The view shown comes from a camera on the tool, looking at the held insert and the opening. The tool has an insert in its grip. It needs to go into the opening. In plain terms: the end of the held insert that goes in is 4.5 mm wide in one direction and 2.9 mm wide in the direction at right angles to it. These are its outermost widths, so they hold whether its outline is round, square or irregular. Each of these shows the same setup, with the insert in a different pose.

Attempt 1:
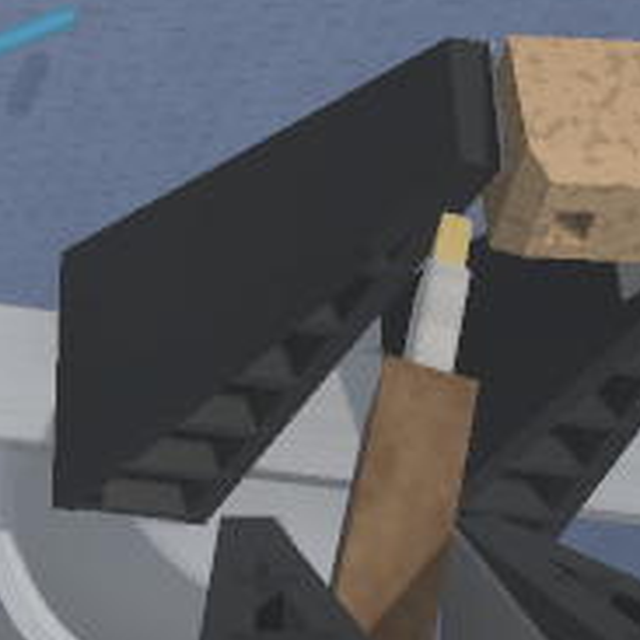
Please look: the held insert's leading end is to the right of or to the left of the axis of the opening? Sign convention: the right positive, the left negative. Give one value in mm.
-11
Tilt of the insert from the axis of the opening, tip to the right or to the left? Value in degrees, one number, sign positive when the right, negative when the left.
+15
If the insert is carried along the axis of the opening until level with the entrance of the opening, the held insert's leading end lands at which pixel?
(453, 217)

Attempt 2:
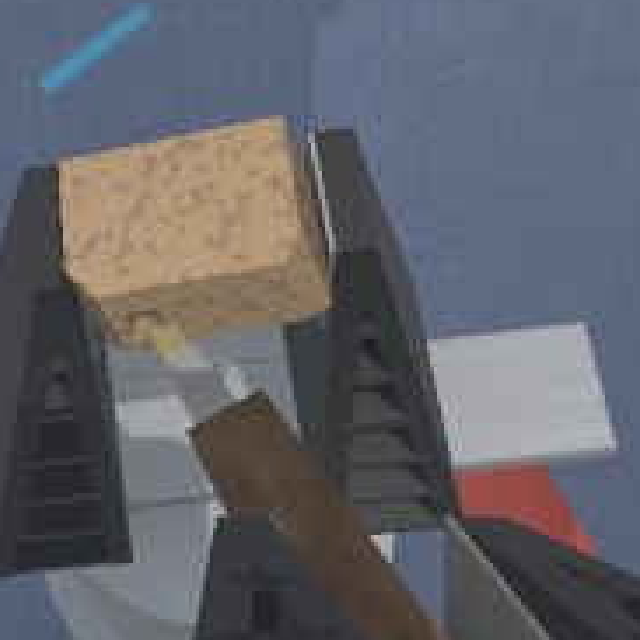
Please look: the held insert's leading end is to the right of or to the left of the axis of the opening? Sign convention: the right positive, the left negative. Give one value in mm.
+2
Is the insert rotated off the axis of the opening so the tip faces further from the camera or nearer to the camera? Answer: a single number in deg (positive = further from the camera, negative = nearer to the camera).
+27
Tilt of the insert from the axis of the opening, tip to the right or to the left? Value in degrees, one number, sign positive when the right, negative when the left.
-18
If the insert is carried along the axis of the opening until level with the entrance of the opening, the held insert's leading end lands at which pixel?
(162, 298)

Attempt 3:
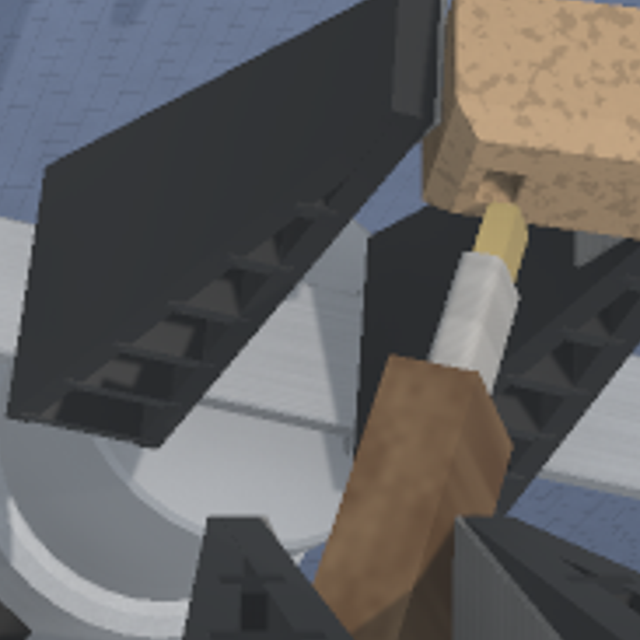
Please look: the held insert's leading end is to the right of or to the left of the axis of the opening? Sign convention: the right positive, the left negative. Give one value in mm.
+1
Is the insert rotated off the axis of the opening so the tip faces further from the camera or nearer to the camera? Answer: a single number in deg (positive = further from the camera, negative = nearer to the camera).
-2
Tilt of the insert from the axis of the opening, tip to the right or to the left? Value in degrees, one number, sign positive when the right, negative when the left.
+15
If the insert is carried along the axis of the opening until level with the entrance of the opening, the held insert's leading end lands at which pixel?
(509, 201)

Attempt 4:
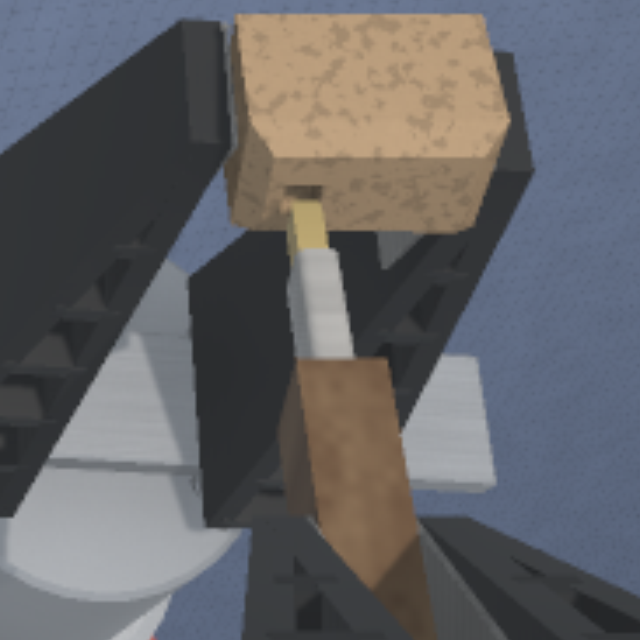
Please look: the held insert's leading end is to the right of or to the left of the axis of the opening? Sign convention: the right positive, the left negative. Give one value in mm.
0
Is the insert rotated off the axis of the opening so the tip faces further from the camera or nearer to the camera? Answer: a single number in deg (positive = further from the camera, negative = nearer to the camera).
0
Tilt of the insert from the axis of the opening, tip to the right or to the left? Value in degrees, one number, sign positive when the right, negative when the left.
0
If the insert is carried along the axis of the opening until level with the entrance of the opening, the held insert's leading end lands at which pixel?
(300, 201)

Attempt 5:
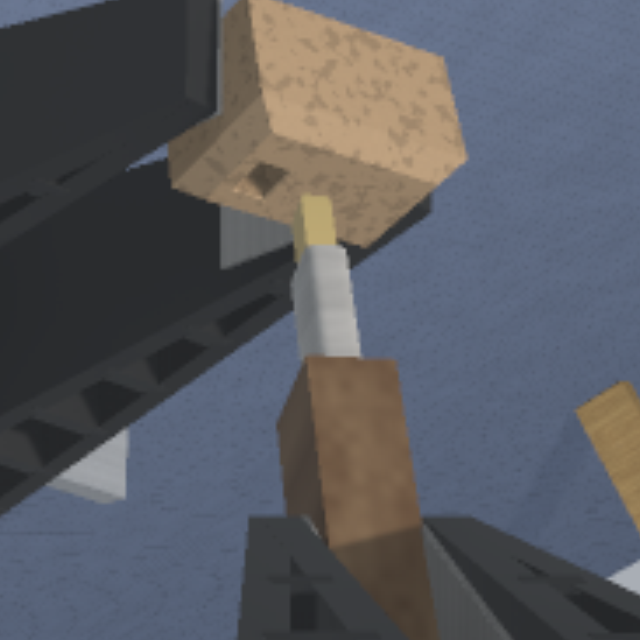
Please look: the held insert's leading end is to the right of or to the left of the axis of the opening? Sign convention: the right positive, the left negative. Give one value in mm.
+4
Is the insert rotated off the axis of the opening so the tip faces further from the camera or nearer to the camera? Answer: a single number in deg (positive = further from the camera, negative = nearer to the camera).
-2
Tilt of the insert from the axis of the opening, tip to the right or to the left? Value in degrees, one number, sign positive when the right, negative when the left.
+1
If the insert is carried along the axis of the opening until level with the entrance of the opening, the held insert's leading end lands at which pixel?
(301, 153)

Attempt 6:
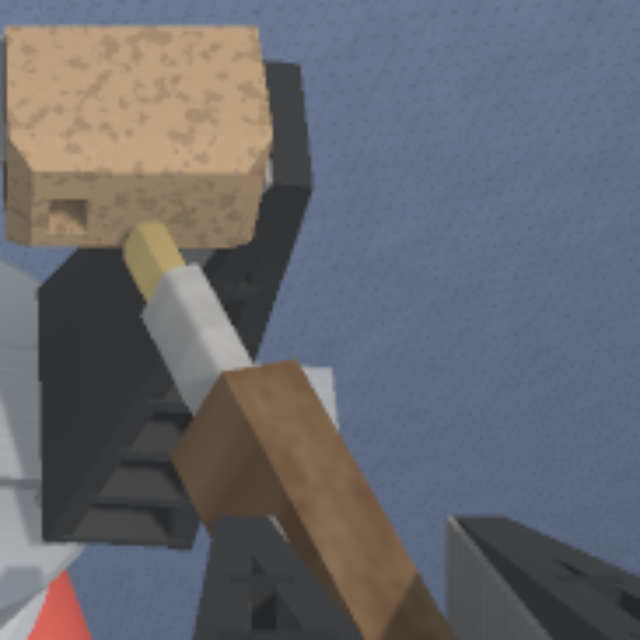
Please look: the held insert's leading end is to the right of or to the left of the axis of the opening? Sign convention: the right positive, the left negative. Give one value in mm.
+7
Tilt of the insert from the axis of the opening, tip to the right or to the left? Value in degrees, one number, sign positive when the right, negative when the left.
-21
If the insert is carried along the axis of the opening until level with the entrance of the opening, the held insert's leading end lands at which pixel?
(139, 227)

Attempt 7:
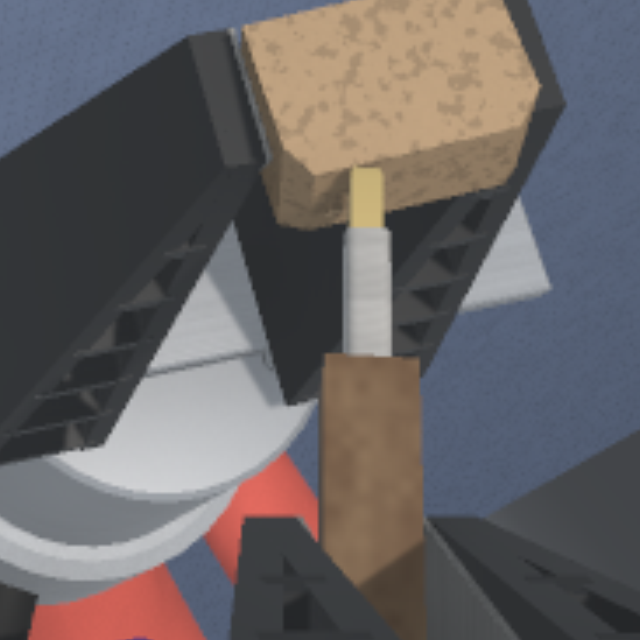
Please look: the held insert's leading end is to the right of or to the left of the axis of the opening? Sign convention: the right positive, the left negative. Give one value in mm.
+3
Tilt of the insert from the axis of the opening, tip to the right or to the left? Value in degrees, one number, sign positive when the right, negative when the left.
+18
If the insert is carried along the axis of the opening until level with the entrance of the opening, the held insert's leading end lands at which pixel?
(363, 170)

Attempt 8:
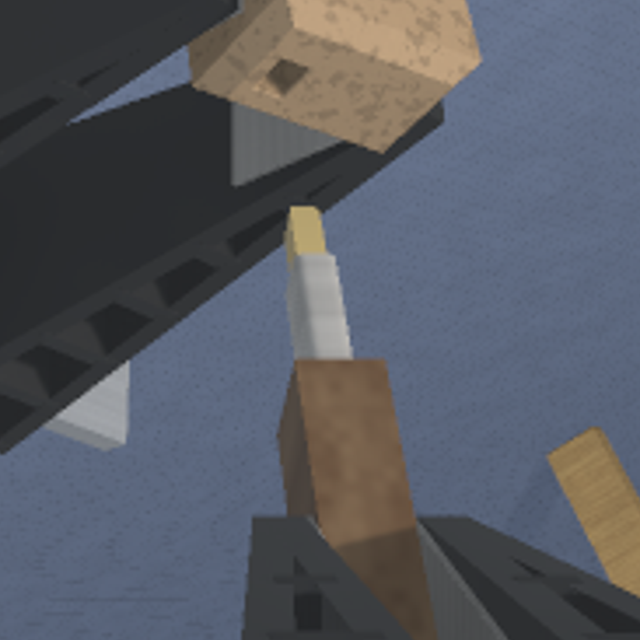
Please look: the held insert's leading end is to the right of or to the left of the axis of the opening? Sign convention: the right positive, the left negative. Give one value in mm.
0
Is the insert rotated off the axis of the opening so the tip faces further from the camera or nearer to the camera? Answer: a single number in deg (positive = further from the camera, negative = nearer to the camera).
0
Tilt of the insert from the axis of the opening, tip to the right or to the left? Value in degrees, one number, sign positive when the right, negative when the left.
0
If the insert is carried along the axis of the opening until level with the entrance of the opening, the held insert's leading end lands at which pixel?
(280, 90)
